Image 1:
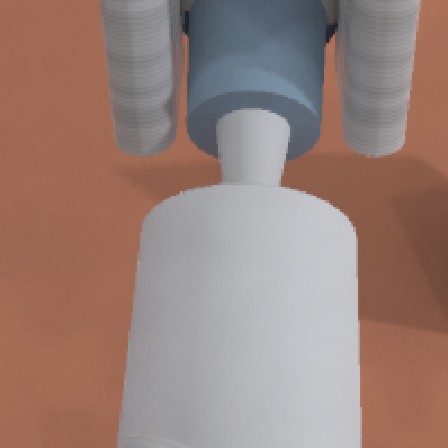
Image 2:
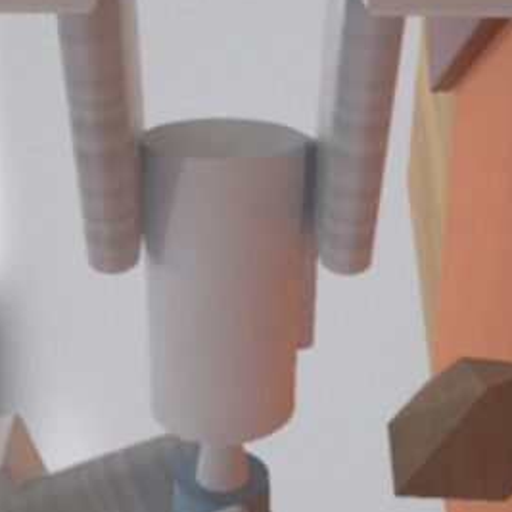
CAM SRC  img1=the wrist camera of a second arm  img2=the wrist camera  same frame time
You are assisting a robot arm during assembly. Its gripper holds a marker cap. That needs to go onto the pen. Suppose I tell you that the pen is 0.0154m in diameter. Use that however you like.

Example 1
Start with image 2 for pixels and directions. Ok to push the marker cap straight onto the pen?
Yes. It's lined up and straight, so guide it straight on.

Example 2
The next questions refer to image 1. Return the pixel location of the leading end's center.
[248, 235]

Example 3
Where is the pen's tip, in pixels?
[249, 213]

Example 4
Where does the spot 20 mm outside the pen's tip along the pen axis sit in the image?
[240, 418]

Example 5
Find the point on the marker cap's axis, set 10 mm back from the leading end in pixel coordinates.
[244, 334]

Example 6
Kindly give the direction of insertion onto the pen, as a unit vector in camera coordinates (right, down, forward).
[0.03, -0.82, 0.57]

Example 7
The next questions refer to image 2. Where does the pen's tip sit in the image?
[222, 418]

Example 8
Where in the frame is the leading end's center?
[222, 404]

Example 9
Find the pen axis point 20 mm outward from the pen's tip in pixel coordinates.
[222, 291]

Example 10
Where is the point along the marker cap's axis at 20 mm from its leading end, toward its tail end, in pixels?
[222, 274]

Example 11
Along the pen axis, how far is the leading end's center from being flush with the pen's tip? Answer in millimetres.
2.5 mm

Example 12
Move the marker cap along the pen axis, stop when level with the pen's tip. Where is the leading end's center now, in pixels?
[222, 418]

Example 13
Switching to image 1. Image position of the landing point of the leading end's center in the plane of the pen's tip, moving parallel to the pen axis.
[249, 213]
